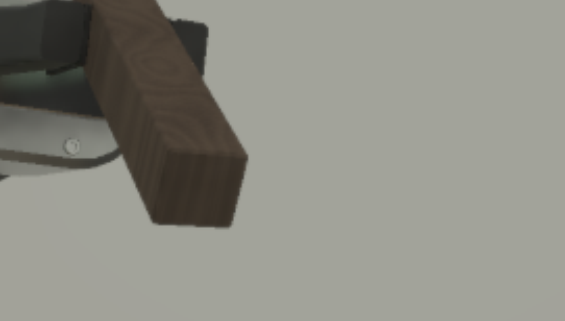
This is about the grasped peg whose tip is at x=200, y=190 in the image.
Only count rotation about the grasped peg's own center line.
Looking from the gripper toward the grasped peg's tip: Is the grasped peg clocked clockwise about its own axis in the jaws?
yes
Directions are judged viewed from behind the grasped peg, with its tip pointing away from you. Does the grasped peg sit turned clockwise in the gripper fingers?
yes
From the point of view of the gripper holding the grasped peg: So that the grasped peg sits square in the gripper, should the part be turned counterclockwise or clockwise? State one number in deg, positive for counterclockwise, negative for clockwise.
4
